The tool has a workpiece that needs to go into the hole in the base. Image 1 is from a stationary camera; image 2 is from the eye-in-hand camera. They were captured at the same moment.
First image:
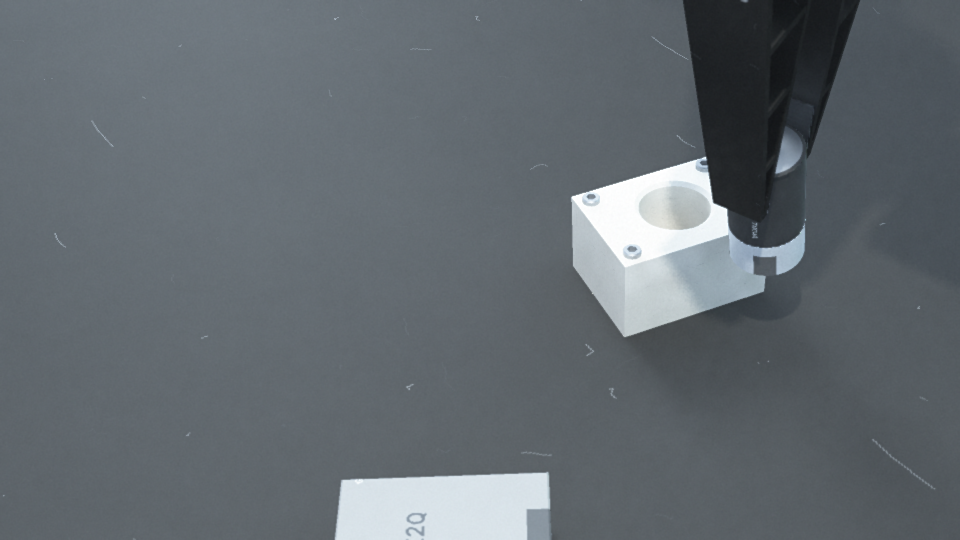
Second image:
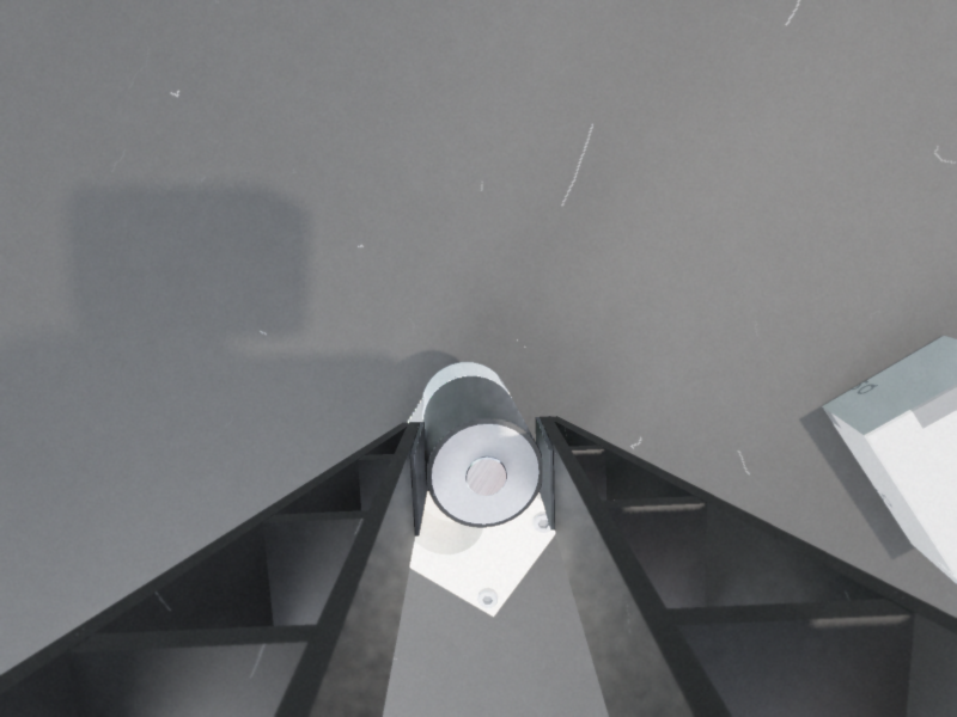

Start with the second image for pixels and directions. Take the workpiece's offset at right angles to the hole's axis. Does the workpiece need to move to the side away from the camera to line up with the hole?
Yes
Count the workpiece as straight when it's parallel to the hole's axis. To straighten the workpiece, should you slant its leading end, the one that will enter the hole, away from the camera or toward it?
toward
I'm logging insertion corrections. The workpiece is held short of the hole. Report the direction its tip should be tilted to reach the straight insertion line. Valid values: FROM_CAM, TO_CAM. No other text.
TO_CAM
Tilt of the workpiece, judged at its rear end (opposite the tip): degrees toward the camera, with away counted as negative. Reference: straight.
4°
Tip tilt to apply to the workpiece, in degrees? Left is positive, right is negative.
-11°
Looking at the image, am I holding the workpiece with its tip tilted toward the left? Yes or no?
Yes
